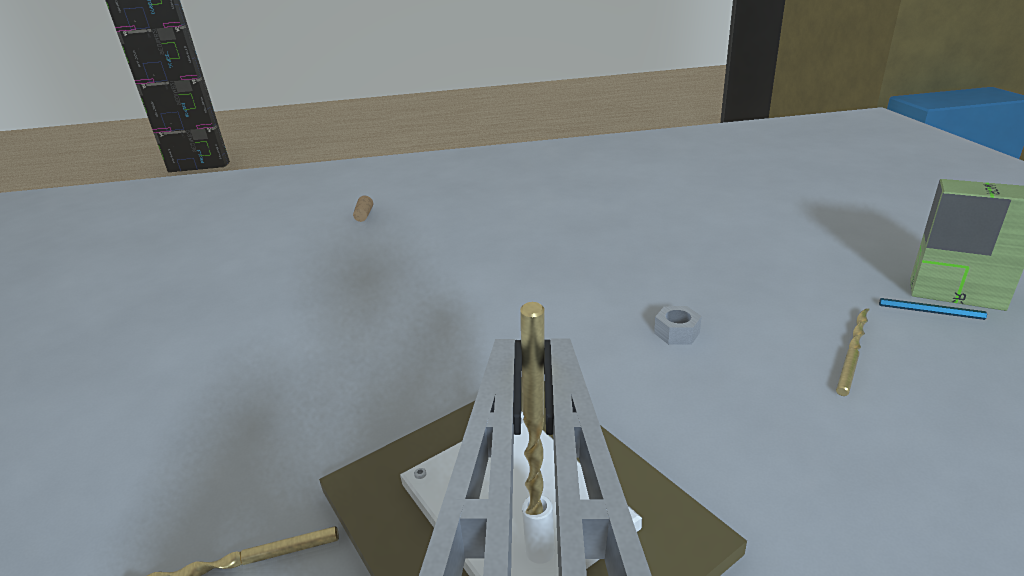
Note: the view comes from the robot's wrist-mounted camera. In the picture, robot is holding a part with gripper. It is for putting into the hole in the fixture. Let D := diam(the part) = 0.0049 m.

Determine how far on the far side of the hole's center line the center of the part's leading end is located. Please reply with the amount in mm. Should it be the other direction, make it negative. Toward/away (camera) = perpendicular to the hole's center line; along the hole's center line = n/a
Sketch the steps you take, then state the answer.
Bottom at (534, 511), hole at (537, 505)
Gap along the axis ≈ 7.4 mm
Pushed straight in, it lands at (535, 529)
Its miss has a component of 23.8 px nearer to the camera
Scale that way ≈ 2.91 px/mm
Offset = 23.8 / 2.91 = 8.2 mm
Answer: -8.2
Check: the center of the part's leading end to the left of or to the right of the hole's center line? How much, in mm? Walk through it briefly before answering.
Bottom at (534, 511), hole at (537, 505)
Gap along the axis ≈ 7.4 mm
Pushed straight in, it lands at (535, 529)
Its miss has a component of 3.3 px to the left
Scale that way ≈ 3.52 px/mm
Offset = 3.3 / 3.52 = 0.9 mm
Answer: 0.9 mm left
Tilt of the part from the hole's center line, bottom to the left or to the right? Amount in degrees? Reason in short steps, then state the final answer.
Bottom at (534, 511)
50 mm back along its center line: (533, 380)
If it were straight, that would be at (523, 364)
The difference has a component of 8.3 px to the right
At about 4.4 px/mm, that's 8.3 / 4.4 = 1.9 mm
Its rear end leans asin(1.9 / 50) = 2° that way, so its bottom points to the left
Answer: 2° left
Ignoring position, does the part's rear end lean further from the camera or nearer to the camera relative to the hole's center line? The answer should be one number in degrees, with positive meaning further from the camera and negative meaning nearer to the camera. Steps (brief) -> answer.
If it were straight, the part would be seen about 40° from end-on
It's seen about 33° from end-on
Its rear end leans 40 - 33 = 7° nearer to the camera, so its bottom points further from the camera
Answer: -7
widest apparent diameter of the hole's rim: 20 px
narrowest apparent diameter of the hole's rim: 16 px
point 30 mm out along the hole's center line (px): (531, 428)
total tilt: 7°
